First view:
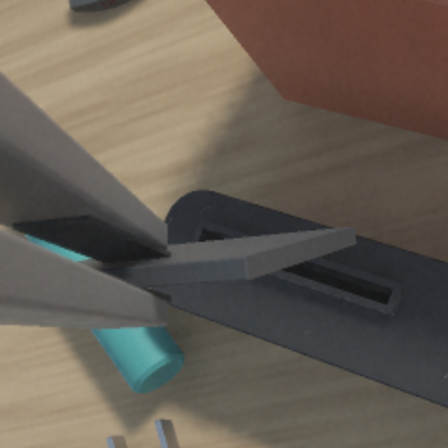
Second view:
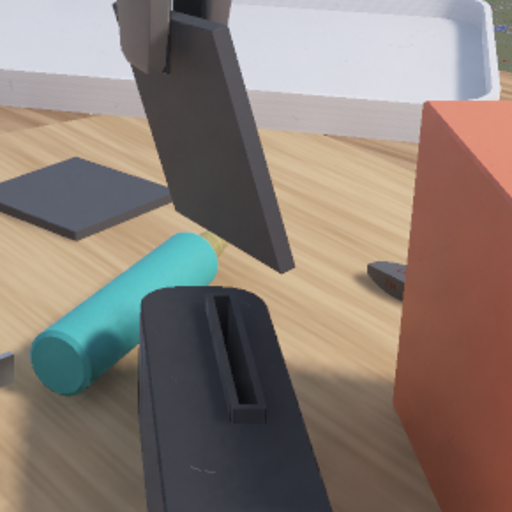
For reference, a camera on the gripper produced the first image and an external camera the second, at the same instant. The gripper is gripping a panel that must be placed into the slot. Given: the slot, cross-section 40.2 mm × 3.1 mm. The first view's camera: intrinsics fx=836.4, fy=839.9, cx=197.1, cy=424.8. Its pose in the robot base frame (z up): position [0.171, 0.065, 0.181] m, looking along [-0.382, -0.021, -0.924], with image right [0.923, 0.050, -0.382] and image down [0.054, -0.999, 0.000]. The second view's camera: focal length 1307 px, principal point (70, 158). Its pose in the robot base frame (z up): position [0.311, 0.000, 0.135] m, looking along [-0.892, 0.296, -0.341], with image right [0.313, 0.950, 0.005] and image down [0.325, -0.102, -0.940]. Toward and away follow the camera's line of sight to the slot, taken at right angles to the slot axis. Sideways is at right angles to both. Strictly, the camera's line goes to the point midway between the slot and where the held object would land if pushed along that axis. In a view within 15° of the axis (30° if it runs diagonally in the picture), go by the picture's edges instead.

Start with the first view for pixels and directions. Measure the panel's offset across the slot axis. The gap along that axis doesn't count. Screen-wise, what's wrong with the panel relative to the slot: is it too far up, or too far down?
It's too far down on the screen.
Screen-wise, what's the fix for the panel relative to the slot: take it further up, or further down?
Take it further up on the screen.
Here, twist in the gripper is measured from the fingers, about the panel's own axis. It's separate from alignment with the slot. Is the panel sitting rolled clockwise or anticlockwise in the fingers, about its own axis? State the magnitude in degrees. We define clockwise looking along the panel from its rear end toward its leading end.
1 degree clockwise
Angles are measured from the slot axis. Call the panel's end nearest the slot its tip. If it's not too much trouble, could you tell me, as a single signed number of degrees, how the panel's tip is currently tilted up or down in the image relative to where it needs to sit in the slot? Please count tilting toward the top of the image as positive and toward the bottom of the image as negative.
+17°
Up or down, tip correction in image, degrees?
Down 17°
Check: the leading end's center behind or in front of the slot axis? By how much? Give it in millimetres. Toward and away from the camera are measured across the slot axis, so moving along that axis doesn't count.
2.3 mm behind
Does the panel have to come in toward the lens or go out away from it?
in
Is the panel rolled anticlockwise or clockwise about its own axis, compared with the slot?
Anticlockwise
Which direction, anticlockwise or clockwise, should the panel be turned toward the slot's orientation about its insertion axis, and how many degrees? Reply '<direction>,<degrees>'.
clockwise,21
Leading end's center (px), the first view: (243, 245)
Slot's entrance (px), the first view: (291, 264)
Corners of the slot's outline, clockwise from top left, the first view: (203, 227), (393, 288), (387, 305), (198, 242)
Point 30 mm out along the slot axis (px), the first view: (238, 230)
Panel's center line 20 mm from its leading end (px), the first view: (187, 259)
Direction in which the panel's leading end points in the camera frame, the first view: [0.47, -0.28, 0.84]
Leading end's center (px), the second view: (231, 237)
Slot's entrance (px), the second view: (233, 345)
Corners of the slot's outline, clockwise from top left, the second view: (213, 295), (229, 295), (258, 404), (239, 404)
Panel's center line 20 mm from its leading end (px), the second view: (200, 133)
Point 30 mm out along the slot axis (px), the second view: (242, 187)
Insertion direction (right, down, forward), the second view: [-0.01, 0.94, 0.34]
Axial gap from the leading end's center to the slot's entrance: 19.6 mm
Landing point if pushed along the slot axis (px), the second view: (225, 338)
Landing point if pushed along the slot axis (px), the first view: (277, 266)
